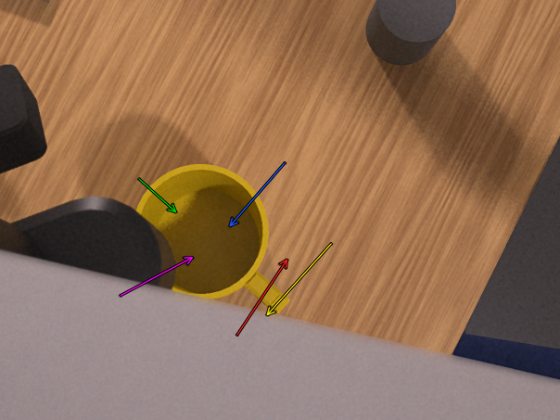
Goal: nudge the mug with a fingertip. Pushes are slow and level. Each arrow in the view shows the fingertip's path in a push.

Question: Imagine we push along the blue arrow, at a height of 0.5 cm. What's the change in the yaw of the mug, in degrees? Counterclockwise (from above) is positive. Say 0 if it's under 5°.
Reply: 0
